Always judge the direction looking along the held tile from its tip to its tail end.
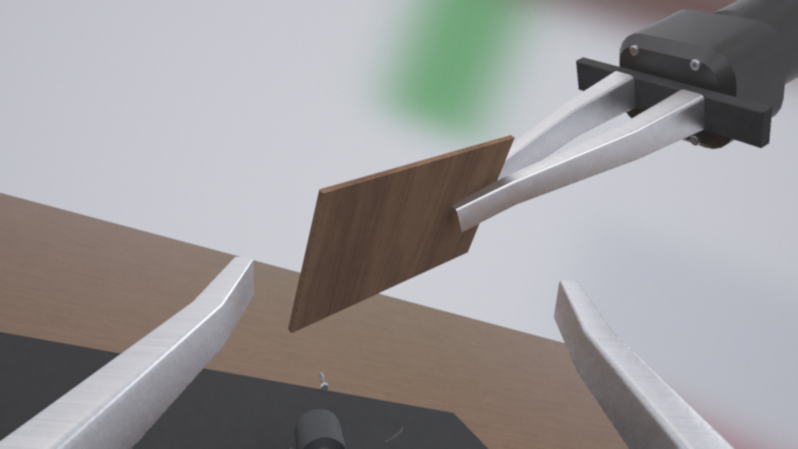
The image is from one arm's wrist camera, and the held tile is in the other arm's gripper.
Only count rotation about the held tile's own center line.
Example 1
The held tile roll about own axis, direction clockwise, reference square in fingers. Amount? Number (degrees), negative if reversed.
15.7
